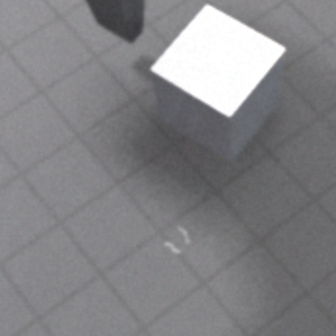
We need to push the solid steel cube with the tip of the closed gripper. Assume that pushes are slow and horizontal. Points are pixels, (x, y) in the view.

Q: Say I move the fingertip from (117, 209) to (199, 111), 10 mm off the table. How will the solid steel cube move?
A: It slides along with almost no turn.
